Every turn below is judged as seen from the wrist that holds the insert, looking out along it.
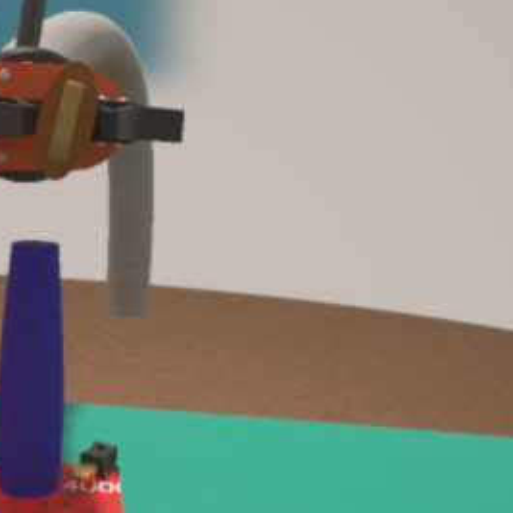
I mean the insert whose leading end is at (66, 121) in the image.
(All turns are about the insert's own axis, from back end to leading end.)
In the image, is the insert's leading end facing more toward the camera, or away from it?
Toward
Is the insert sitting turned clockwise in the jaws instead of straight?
No
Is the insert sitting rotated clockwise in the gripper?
No
